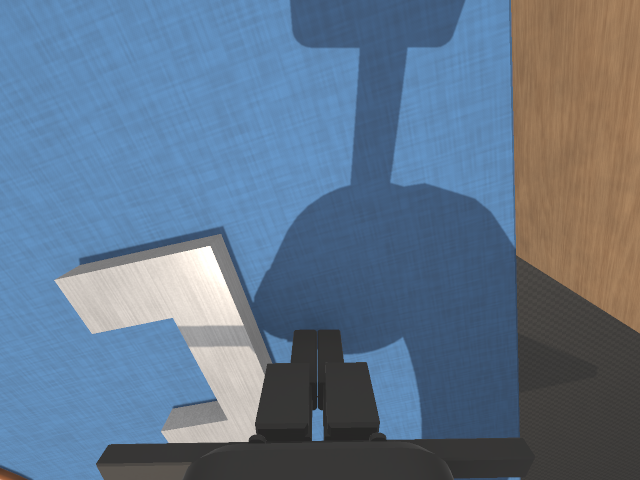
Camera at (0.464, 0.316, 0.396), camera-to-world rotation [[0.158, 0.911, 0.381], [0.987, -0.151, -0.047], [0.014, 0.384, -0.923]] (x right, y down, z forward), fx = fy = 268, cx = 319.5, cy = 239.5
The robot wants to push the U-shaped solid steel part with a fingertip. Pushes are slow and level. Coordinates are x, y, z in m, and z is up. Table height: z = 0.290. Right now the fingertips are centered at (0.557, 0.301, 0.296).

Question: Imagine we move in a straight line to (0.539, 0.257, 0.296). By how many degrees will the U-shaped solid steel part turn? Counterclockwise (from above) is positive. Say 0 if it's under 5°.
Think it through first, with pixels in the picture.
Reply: The push goes from (317, 342) to (216, 324).
In the picture, it goes mostly left.
The center of mass is at (211, 362).
The push's line passes above the center of mass.
Pushing left, above the center of mass, turns it counterclockwise.
Answer: 23

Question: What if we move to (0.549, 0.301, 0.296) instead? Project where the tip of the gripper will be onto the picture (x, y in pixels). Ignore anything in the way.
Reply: (314, 330)

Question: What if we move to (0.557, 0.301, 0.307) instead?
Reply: (317, 361)

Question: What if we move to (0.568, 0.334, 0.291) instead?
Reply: (384, 344)

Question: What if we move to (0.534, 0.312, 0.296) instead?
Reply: (333, 298)

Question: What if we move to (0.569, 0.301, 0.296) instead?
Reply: (321, 361)
